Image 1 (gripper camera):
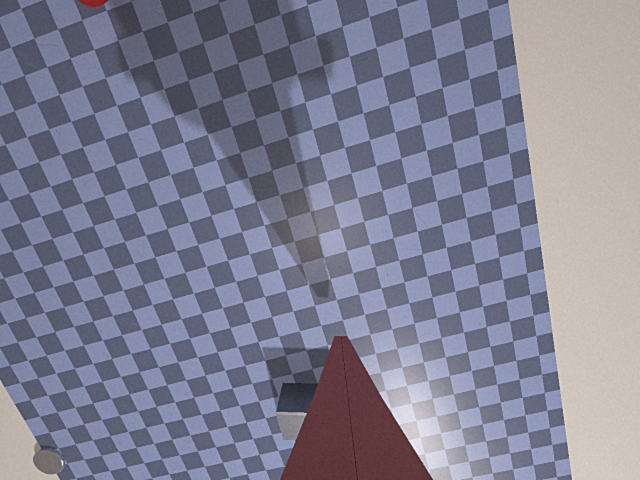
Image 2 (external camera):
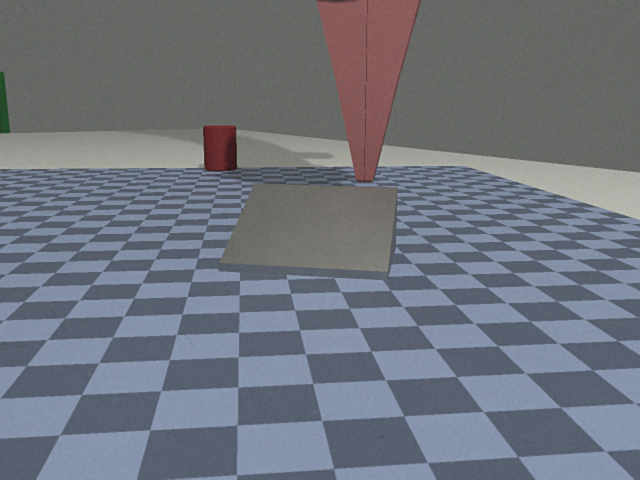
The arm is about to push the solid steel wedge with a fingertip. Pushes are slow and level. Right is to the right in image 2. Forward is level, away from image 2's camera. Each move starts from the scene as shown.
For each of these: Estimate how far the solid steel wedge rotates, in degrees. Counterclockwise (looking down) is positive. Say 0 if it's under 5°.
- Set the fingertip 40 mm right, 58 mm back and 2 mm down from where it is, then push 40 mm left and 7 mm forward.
9
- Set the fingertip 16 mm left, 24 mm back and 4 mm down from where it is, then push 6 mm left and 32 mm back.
0
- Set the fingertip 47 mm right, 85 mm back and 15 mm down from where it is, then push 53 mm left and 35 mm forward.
20
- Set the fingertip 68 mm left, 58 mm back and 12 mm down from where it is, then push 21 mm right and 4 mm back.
0
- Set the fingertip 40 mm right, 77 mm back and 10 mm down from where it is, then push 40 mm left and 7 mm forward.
0
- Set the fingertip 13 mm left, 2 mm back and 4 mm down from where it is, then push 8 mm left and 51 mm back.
0
